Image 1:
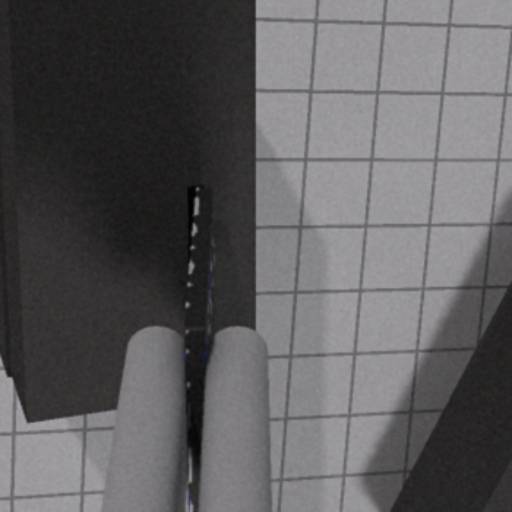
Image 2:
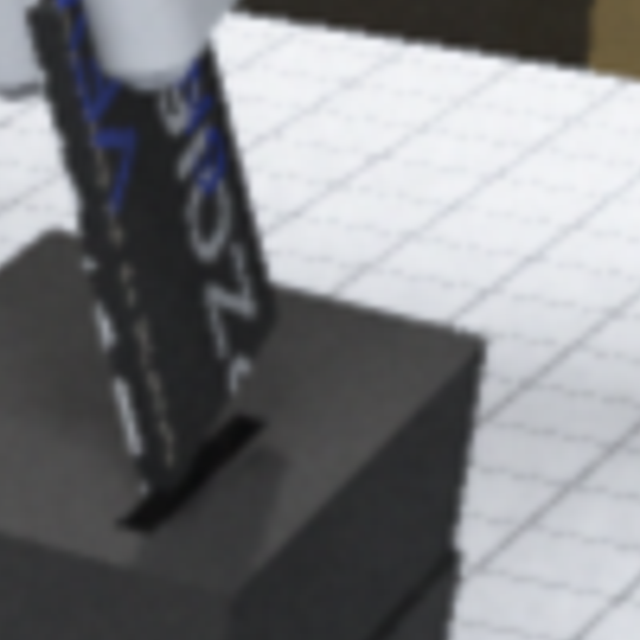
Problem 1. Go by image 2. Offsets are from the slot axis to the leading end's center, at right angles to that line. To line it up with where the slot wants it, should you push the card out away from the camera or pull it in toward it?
Pull in

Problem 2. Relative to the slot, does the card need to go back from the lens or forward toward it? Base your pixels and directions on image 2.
Forward toward the lens, 1.7 mm.

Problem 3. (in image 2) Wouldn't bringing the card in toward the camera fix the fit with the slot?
Yes

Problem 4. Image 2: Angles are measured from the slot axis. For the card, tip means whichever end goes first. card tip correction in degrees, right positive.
-21

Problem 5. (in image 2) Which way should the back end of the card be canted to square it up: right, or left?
It should be canted right.

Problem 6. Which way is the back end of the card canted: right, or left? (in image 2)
It's canted left.

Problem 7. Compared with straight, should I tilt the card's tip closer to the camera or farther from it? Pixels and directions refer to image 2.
Closer to the camera.

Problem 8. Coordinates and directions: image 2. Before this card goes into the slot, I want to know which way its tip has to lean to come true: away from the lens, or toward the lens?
Toward the lens

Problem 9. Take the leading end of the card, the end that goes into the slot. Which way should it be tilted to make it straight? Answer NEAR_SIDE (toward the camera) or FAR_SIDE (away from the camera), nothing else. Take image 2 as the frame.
NEAR_SIDE

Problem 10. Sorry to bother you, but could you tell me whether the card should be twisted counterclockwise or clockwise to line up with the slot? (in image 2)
Clockwise

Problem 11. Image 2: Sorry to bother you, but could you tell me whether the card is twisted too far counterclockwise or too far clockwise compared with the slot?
Counterclockwise
